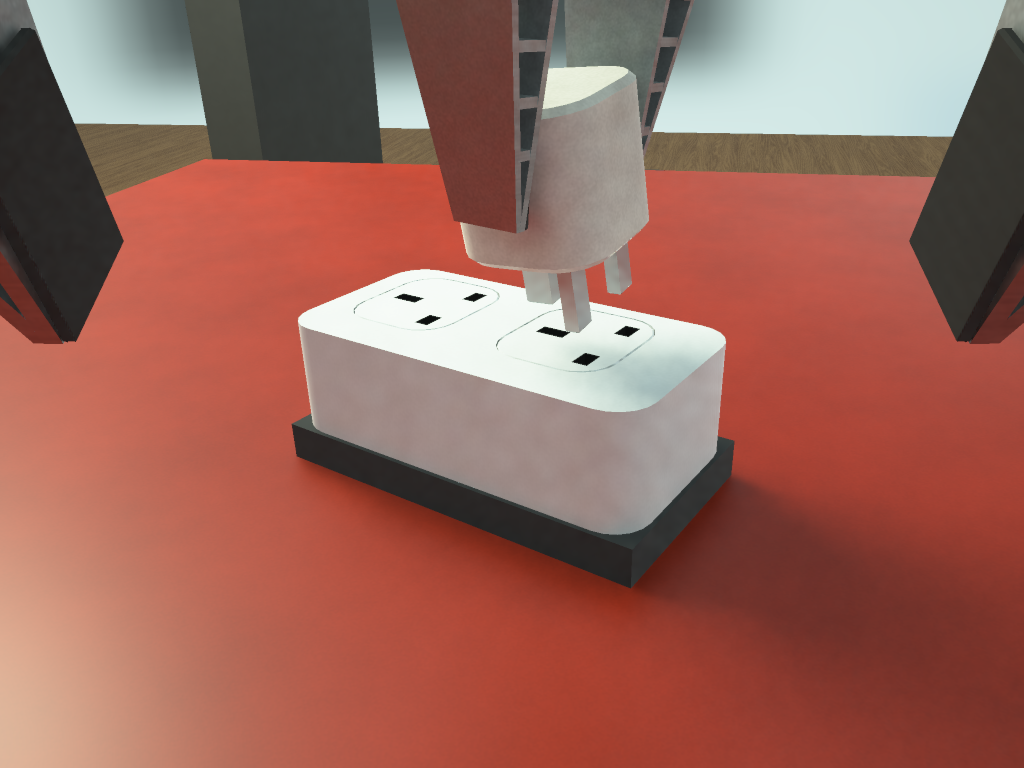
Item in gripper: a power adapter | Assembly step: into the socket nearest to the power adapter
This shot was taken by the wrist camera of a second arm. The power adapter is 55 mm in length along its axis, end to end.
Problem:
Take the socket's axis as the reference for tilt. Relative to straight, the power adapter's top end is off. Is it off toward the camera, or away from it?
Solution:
toward
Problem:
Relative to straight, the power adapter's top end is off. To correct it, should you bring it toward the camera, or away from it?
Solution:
away
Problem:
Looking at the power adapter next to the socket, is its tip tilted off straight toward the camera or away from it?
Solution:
Its tip is tilted off away from the camera.
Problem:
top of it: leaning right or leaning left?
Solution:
left
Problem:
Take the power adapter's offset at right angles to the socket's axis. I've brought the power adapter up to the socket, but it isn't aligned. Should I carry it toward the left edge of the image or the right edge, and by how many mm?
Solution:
The right edge, 2 mm
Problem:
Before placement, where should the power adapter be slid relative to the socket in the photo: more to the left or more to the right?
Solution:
It should be slid more to the right.
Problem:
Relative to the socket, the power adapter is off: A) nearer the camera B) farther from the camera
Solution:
A
